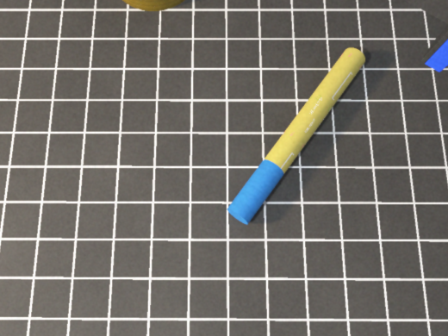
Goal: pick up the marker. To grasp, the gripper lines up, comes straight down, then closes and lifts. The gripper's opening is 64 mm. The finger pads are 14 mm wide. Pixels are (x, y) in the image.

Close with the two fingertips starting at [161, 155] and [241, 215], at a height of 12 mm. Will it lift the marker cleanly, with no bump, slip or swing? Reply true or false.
false
